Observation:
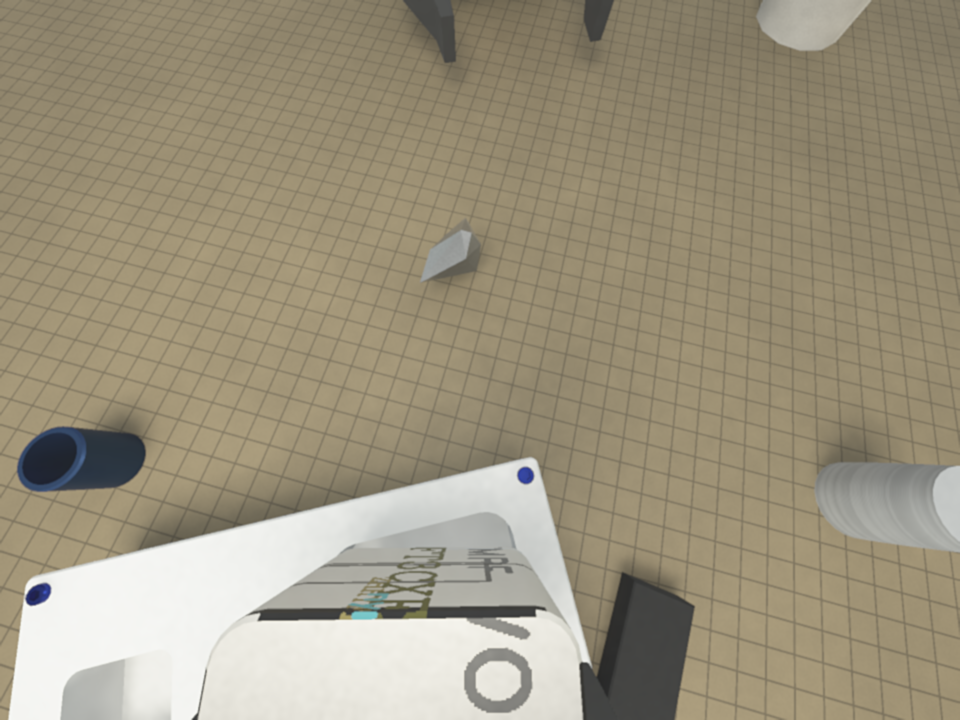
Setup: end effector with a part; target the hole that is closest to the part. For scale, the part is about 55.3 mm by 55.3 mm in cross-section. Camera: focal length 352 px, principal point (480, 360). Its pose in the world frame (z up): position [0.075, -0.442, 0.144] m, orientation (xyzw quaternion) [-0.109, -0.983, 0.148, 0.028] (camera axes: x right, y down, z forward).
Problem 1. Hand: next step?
Turn the part 13° counterclockwise, as seen from its back end. Then guide it straight in.

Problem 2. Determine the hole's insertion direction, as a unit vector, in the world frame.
[0.00, 0.00, -1.00]

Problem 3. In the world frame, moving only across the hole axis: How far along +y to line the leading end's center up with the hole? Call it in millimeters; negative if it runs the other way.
0

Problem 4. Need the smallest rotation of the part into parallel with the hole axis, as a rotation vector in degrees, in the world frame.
[0, 0, 0]

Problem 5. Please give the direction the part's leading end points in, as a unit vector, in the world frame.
[0.00, 0.00, -1.00]

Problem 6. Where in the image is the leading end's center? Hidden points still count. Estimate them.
(427, 666)

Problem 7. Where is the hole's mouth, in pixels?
(435, 633)

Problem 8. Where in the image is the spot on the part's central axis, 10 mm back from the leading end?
(422, 690)

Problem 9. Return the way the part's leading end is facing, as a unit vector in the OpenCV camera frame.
[-0.02, 0.30, 0.95]

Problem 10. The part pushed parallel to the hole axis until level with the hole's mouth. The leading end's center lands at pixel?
(435, 633)

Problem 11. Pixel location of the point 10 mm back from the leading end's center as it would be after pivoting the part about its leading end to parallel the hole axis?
(422, 690)
